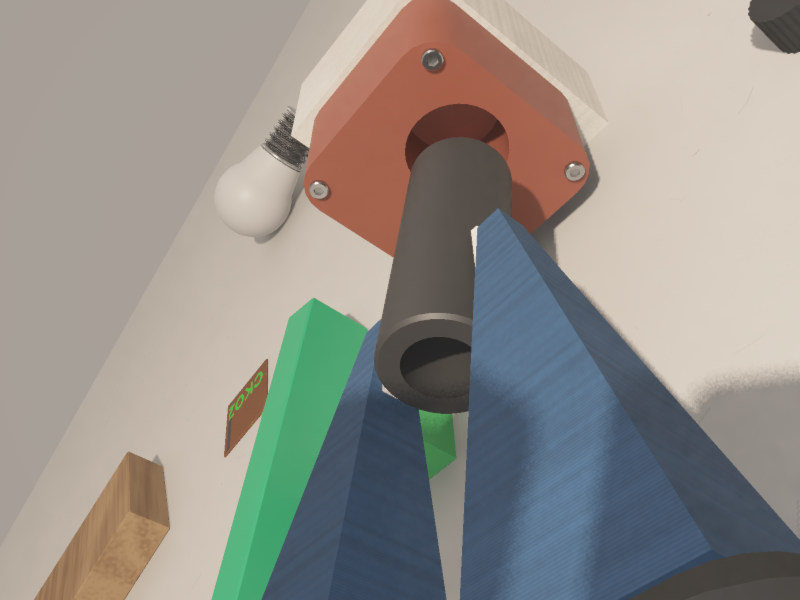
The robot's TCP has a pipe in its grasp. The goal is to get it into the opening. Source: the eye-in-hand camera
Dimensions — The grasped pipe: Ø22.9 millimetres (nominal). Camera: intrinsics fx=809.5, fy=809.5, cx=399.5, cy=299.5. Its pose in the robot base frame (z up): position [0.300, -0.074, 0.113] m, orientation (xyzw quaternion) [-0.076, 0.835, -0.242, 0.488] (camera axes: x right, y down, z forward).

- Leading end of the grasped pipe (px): x=460, y=183
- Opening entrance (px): x=457, y=151
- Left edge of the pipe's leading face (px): x=410, y=186
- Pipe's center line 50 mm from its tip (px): x=445, y=328
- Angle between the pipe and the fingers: 7°
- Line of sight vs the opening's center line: 30°
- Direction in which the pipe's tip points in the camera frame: [0.11, -0.62, 0.78]
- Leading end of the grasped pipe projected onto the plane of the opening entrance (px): x=456, y=141
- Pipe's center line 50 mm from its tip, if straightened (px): x=476, y=335
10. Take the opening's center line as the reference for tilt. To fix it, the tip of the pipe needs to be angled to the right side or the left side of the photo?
It needs to be angled to the left side.
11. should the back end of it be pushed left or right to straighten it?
right
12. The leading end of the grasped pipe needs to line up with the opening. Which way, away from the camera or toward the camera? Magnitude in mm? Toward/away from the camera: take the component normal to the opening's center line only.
Away, 2.8 mm
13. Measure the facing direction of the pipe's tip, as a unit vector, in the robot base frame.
[0.54, -0.84, -0.10]
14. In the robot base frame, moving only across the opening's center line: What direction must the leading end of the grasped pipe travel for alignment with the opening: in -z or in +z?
-z
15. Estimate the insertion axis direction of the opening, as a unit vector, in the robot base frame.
[0.58, -0.82, 0.00]
